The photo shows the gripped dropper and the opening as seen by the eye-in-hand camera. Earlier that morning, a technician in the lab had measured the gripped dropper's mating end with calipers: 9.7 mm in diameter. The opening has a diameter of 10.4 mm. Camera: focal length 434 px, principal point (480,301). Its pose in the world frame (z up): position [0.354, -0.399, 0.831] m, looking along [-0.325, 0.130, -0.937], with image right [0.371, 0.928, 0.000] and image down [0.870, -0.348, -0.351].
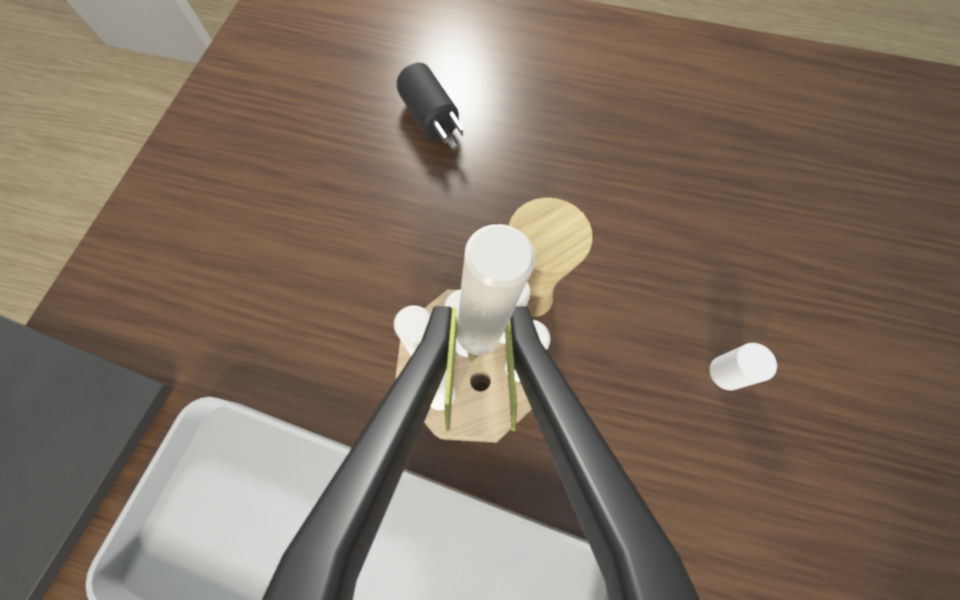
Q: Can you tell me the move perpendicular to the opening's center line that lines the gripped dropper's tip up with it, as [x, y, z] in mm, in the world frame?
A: [1.4, 3.3, 0.0]

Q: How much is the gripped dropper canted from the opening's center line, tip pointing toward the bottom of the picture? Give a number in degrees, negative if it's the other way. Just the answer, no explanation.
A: 1

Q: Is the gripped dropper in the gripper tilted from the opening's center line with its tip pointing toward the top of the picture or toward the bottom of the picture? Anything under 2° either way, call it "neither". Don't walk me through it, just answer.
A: neither

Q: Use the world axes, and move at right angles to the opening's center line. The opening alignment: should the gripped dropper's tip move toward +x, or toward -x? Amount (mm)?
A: 1.4 mm +x

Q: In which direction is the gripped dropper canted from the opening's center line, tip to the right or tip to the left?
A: Left

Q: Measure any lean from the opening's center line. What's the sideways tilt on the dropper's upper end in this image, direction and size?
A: Right, 5°

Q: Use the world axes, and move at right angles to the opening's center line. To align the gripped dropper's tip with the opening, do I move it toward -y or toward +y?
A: +y

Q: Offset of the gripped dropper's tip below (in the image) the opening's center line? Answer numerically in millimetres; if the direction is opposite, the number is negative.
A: -0.1
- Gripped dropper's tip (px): (471,360)
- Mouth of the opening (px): (480,381)
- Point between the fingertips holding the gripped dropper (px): (480,318)
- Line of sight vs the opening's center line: 10°
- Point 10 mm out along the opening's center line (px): (480,377)

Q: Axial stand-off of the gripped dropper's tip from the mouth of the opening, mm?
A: Hard to tell when looking along the axis: roughly 37 to 60 mm. A side view would settle it.
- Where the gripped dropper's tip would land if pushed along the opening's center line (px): (473,380)
